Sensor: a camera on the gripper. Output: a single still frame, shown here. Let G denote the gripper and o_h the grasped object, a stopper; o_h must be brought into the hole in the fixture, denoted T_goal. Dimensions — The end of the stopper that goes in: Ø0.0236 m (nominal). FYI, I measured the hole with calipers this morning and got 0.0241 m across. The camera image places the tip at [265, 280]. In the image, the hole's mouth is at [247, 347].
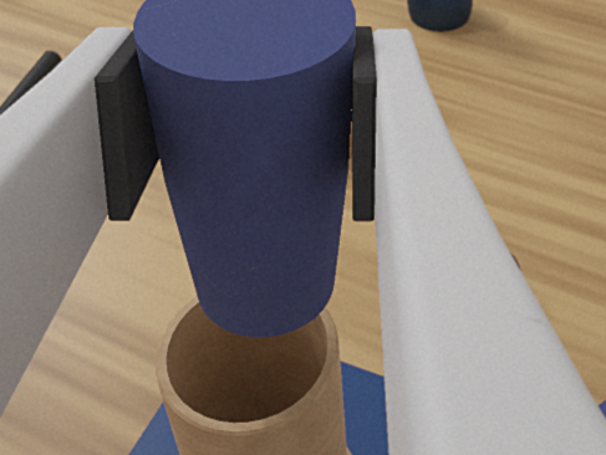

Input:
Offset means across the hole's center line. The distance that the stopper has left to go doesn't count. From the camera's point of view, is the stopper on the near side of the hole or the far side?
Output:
The far side.
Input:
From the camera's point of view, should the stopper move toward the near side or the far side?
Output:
Toward the near side.
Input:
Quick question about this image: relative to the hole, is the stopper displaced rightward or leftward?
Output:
It's displaced rightward.
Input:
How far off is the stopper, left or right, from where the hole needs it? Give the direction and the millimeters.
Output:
4 mm right
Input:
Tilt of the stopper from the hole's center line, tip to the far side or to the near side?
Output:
Near side
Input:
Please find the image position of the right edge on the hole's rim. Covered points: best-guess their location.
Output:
[326, 330]
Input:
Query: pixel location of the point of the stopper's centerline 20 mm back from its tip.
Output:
[258, 176]
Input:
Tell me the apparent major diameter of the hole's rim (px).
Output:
164 px
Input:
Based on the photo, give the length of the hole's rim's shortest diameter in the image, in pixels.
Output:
136 px
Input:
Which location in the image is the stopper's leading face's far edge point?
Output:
[256, 231]
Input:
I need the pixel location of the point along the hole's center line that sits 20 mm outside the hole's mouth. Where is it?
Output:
[231, 261]
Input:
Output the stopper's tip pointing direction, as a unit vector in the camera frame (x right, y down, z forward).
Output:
[-0.01, 0.81, 0.59]
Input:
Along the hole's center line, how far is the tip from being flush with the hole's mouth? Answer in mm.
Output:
12 mm
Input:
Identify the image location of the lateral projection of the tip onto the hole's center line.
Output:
[238, 297]
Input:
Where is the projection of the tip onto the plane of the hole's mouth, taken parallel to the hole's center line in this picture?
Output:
[273, 331]
